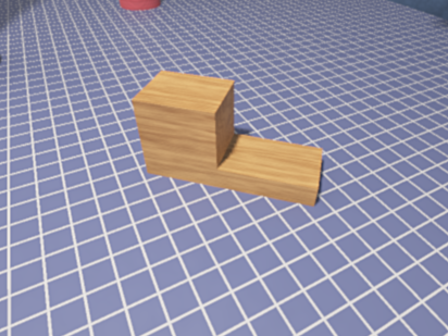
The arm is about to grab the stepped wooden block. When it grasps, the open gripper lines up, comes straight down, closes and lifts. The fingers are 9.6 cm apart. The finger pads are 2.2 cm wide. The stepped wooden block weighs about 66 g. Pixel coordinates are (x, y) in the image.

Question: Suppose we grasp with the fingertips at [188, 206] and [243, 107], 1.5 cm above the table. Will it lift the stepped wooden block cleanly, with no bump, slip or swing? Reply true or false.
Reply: true
